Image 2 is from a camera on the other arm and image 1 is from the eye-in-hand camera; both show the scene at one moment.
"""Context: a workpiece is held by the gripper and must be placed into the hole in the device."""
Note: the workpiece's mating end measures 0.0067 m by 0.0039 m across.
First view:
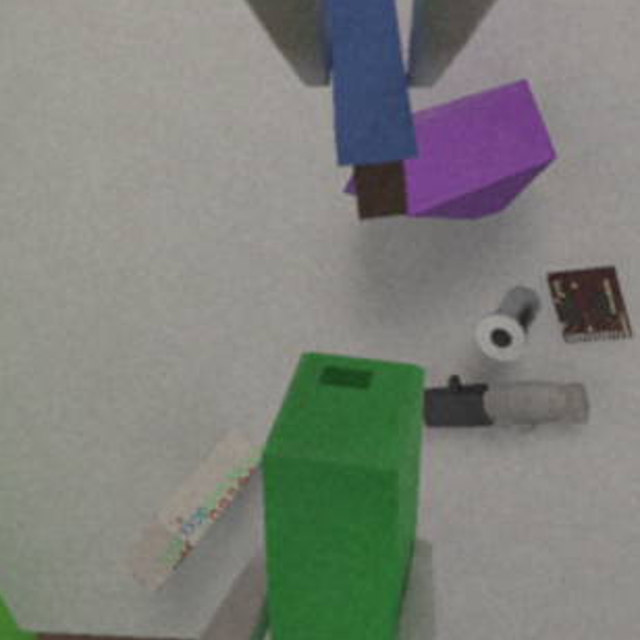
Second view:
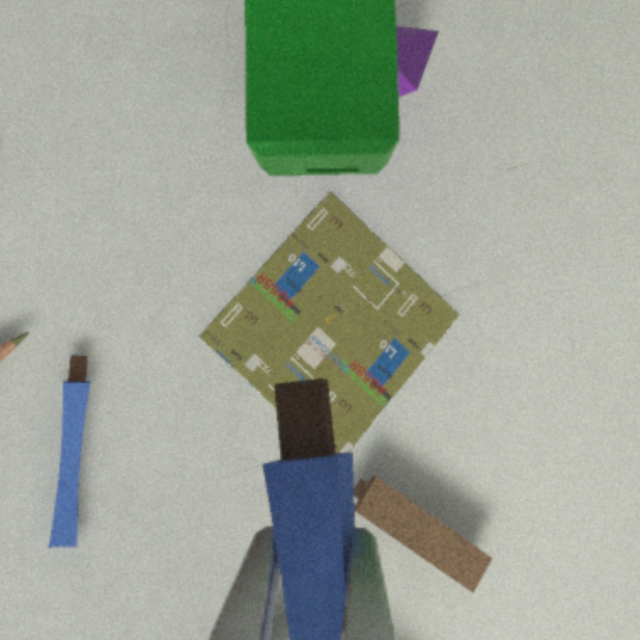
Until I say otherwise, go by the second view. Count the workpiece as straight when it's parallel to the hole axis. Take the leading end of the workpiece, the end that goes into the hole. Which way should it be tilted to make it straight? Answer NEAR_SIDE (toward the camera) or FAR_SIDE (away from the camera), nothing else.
NEAR_SIDE
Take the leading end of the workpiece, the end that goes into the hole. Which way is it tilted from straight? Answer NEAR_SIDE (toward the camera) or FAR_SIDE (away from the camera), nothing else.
FAR_SIDE
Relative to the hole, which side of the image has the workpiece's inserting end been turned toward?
Left
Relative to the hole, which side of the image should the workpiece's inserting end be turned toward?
Right
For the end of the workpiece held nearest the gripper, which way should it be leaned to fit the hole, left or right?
left
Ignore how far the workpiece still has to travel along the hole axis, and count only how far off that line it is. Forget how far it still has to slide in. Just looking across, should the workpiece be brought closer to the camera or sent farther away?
farther away
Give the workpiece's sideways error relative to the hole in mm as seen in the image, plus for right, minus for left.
-5.0 mm
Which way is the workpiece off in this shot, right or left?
It's off to the left.
